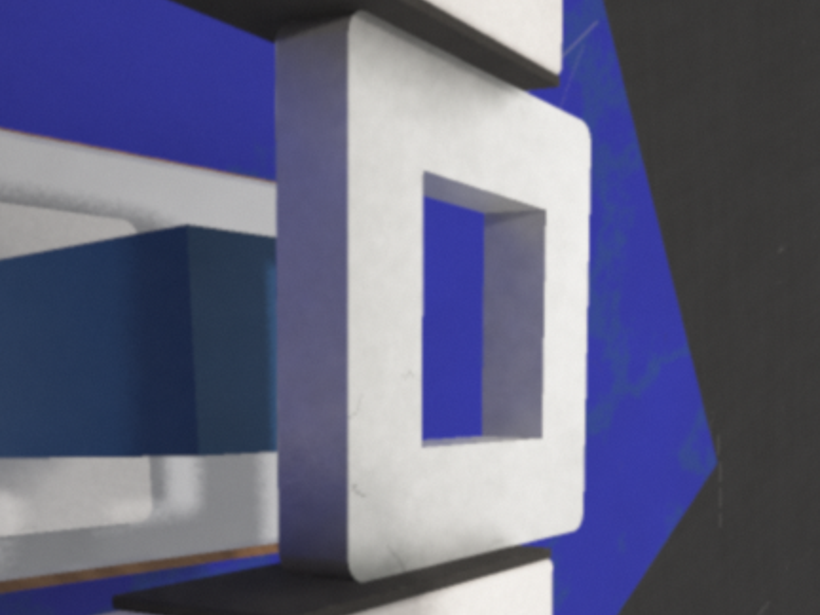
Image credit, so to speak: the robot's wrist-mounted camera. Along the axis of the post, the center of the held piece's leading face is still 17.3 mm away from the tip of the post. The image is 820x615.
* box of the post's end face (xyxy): [186, 224, 360, 456]
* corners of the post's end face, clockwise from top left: (186, 224), (351, 247), (360, 447), (198, 456)
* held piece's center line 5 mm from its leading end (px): (475, 318)
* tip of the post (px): (280, 345)
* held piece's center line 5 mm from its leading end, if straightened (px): (470, 314)

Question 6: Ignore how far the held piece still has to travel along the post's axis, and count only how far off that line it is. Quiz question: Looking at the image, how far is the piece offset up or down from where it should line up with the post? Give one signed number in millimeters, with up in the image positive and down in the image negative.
+1.1 mm

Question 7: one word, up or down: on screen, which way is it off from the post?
up

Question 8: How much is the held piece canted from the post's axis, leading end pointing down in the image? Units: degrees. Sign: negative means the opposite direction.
-4

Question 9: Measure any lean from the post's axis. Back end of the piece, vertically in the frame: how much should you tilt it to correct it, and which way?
4°, up
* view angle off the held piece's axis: 58 degrees
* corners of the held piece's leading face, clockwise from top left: (272, 14), (531, 131), (525, 524), (275, 577)

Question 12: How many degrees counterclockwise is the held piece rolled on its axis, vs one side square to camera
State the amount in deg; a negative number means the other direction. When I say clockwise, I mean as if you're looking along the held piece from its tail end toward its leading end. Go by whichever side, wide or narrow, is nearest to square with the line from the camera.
-4

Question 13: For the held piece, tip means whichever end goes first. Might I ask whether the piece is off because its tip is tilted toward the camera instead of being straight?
Yes

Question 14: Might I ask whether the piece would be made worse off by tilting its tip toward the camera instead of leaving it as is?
Yes
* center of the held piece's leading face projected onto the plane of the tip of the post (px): (279, 333)
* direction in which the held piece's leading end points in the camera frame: [-0.90, -0.06, 0.44]
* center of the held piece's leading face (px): (423, 319)
